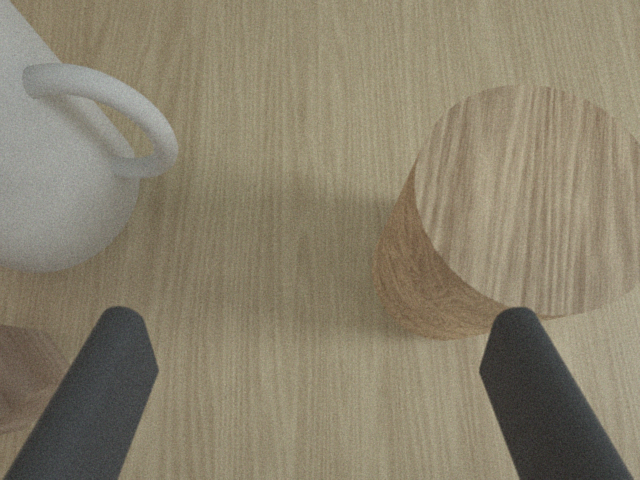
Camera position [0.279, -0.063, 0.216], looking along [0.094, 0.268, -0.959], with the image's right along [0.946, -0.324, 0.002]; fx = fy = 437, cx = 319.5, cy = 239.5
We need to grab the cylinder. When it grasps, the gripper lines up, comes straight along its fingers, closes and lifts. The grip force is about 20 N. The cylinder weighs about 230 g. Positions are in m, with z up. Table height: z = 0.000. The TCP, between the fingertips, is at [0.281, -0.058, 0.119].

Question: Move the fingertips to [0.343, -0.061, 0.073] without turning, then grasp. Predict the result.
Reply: It slips out as the fingers close.

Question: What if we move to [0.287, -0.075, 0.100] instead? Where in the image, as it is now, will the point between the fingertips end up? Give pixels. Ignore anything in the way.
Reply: [364, 408]

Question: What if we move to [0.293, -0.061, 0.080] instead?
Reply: [359, 346]
